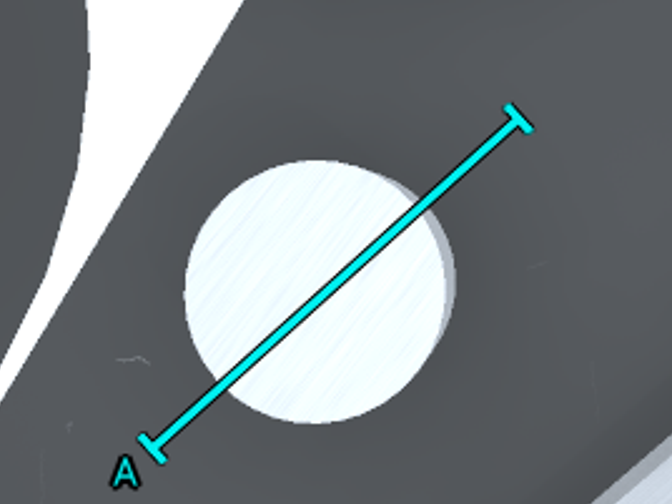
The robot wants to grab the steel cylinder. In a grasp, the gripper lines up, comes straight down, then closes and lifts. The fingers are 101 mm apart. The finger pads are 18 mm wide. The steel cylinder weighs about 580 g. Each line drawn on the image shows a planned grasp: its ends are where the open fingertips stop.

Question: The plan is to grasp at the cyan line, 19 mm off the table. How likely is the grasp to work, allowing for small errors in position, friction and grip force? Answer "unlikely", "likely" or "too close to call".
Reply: likely
